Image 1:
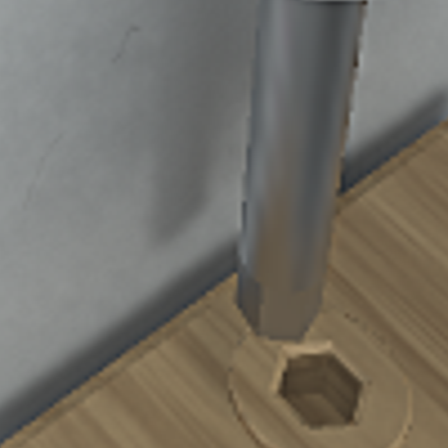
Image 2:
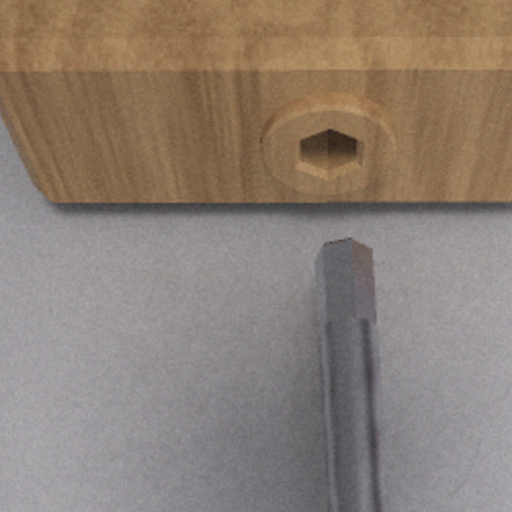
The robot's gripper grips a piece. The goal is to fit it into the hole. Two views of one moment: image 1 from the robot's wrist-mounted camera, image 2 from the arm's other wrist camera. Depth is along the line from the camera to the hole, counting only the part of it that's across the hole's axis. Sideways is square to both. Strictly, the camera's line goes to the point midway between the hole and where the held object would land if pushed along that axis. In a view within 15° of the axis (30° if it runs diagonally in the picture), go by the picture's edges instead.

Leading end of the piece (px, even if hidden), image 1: x=277, y=309
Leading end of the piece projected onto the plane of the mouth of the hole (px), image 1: x=267, y=358
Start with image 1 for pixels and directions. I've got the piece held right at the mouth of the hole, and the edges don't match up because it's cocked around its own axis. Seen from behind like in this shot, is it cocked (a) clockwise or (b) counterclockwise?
a
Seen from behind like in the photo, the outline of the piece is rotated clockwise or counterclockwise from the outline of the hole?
clockwise
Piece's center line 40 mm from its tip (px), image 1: x=306, y=51
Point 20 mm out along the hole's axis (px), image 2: x=328, y=322
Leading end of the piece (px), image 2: x=343, y=251
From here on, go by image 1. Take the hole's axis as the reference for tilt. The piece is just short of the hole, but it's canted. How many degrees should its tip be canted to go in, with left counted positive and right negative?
+2°
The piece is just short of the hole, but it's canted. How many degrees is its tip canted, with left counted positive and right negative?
-2°
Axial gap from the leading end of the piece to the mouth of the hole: 9.0 mm
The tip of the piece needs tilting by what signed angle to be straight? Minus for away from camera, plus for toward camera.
+3°
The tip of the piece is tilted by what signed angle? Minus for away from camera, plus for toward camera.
-3°
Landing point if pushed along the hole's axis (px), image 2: x=343, y=179
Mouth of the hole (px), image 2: x=328, y=155
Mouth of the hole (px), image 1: x=320, y=384
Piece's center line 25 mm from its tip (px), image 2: x=354, y=452
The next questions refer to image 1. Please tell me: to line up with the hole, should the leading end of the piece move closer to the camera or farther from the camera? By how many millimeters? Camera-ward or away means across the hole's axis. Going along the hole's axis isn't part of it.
Closer, 0.9 mm
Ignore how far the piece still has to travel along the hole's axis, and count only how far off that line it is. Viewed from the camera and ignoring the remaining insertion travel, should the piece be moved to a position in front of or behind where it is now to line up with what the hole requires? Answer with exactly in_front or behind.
in_front
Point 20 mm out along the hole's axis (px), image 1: x=347, y=271
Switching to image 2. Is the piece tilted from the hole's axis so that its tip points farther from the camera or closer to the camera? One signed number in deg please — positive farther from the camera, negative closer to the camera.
0
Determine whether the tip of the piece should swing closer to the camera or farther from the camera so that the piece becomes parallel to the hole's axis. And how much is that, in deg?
0°
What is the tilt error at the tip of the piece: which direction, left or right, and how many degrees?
Left, 3°
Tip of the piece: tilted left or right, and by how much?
Left by 3°
